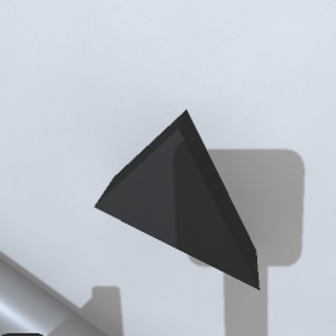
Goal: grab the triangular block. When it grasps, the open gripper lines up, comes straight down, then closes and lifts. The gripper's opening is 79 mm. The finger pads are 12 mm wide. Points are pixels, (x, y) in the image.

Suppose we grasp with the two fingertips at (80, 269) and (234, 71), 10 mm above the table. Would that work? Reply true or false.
true
